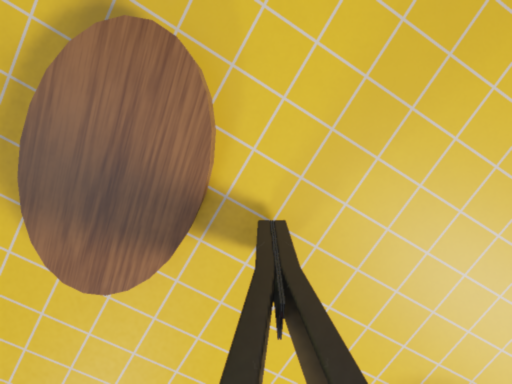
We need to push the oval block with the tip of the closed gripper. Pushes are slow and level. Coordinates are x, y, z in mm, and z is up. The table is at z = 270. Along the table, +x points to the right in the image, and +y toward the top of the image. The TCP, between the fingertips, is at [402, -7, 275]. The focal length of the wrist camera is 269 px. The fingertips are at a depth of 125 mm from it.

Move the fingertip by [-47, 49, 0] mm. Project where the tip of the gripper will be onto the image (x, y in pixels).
[159, 128]

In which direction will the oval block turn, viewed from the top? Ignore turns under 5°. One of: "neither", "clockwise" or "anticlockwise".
anticlockwise
